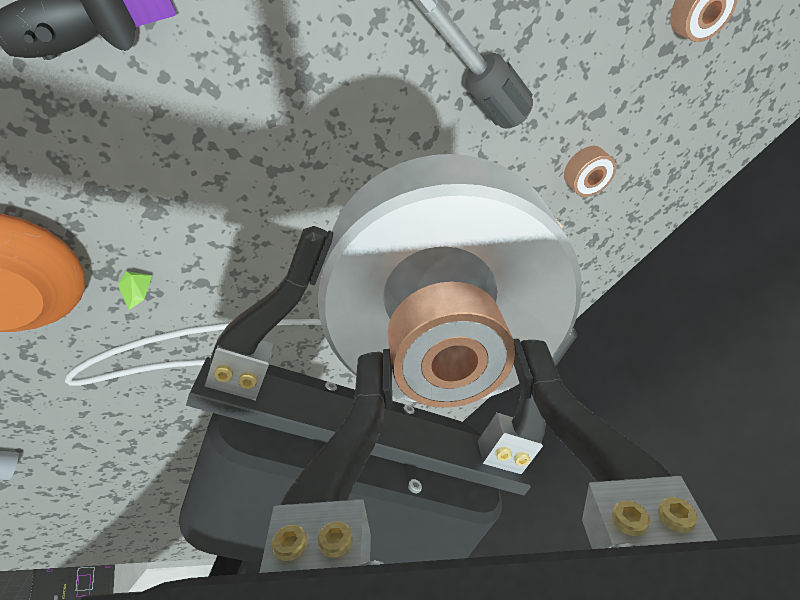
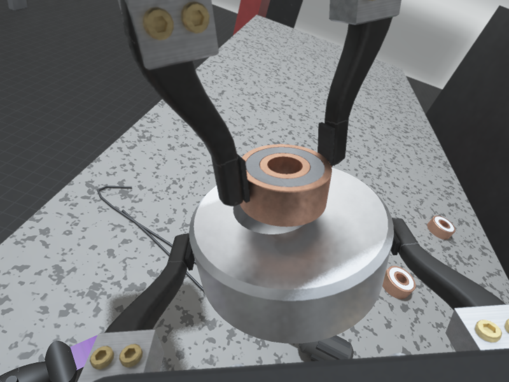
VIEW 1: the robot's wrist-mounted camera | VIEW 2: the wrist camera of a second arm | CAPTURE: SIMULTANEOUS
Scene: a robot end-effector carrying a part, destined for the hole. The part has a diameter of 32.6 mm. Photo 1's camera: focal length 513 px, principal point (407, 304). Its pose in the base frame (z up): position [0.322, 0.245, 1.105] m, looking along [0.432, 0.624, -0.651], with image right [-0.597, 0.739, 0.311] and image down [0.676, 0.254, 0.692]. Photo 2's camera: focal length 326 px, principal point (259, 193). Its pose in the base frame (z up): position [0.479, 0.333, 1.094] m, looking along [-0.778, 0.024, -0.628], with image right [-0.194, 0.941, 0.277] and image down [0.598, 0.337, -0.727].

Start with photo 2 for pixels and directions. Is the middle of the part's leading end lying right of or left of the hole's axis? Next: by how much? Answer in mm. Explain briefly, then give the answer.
Leading end at (282, 198), hole at (273, 205)
Gap along the axis ≈ 7.6 mm
Pushed straight in, it lands at (283, 213)
Its miss has a component of 9.0 px right
Scale that way ≈ 2.54 px/mm
Offset = 9.0 / 2.54 = 3.5 mm
Final answer: 3.5 mm right
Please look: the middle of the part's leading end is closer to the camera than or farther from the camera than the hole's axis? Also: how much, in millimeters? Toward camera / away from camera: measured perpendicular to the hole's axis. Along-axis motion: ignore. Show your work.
Photo 2: leading end at (282, 198), hole at (273, 205)
Photo 1: leading end at (444, 330), hole at (440, 297)
Let g be the gap along the axis, d the offset away from photo 2's camera, and s the offset to the right in photo 2
s ≈ 3.5 mm
In photo 2 it looks 2.6 mm out along the axis: 0.78 g + 0.63 d - 0.01 s = 2.6
In photo 1 it looks 9.5 mm out along the axis: 0.55 g - 0.68 d + 0.48 s = 9.5
Solving: g = 7.7 mm, d = -5.3 mm
Final answer: 5.3 mm closer
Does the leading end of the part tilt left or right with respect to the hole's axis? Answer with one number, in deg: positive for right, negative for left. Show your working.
Leading end at (282, 198)
10 mm back along its center line: (284, 175)
If it were straight, that would be at (281, 175)
The difference has a component of 2.6 px right
At about 2.82 px/mm, that's 2.6 / 2.82 = 0.9 mm
Its rear end leans asin(0.9 / 10) = 5° that way, so its leading end points left
Final answer: -5
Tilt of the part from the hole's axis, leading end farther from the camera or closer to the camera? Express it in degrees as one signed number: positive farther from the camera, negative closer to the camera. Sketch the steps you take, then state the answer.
Leading end at (282, 198)
10 mm back along its center line: (284, 175)
If it were straight, that would be at (281, 175)
The difference has a component of 0.5 px farther from the camera
At about 1.56 px/mm, that's 0.5 / 1.56 = 0.3 mm
Its rear end leans asin(0.3 / 10) = 2° that way, so its leading end points closer to the camera
Final answer: -2
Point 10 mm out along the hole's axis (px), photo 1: (443, 317)
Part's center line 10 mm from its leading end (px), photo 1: (451, 353)
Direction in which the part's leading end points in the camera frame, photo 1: [-0.12, -0.57, 0.82]
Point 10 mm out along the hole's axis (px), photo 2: (272, 185)
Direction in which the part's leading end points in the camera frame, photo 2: [-0.02, 0.82, 0.58]
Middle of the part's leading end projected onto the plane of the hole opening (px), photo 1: (442, 315)
